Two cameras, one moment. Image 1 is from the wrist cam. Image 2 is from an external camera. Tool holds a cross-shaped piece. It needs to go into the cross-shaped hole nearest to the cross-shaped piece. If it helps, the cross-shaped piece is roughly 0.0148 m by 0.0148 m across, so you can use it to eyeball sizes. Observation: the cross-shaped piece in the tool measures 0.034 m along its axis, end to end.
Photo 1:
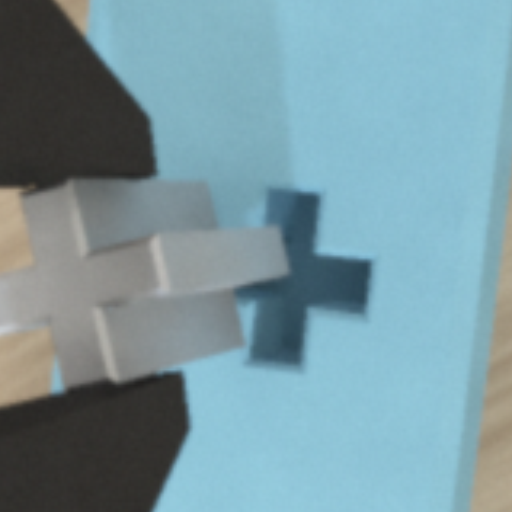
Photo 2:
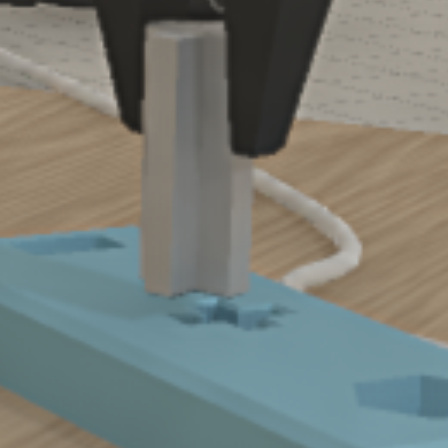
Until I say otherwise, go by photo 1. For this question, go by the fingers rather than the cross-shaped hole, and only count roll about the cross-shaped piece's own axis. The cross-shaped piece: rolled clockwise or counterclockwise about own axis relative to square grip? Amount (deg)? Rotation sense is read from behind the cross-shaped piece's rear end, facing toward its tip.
Counterclockwise, 6.0°

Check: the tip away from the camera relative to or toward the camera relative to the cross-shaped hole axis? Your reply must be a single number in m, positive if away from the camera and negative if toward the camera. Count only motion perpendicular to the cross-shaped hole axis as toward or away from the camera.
0.0057

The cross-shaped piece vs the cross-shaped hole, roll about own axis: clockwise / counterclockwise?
Counterclockwise
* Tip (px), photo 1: x=206, y=268
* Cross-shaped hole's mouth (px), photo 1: x=282, y=277
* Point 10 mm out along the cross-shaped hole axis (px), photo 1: x=252, y=282
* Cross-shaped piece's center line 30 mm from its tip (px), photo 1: x=83, y=284
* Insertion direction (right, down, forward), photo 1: [0.34, -0.06, 0.94]
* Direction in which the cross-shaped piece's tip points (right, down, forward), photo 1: [0.34, -0.06, 0.94]
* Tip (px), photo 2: x=193, y=287
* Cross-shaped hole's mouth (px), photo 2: x=232, y=313
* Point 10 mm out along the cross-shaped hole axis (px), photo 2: x=234, y=238
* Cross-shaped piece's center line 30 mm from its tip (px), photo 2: x=201, y=56
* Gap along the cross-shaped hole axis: 0.0040 m
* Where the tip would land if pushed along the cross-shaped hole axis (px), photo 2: x=192, y=318
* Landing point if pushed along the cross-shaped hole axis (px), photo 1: x=219, y=267
